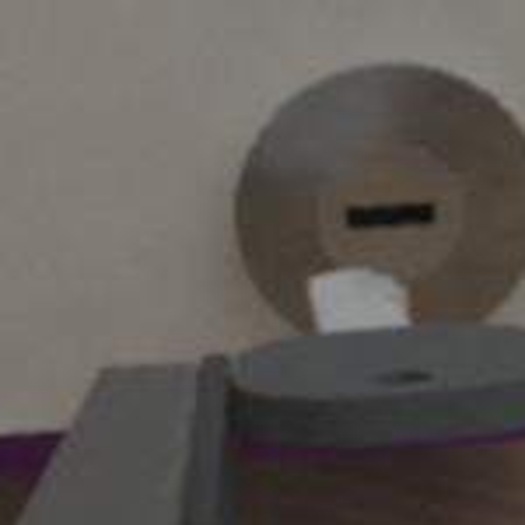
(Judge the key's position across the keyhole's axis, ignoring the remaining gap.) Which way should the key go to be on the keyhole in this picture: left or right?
right
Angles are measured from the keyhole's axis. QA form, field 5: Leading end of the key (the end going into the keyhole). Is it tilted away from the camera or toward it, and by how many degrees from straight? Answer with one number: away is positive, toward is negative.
14°
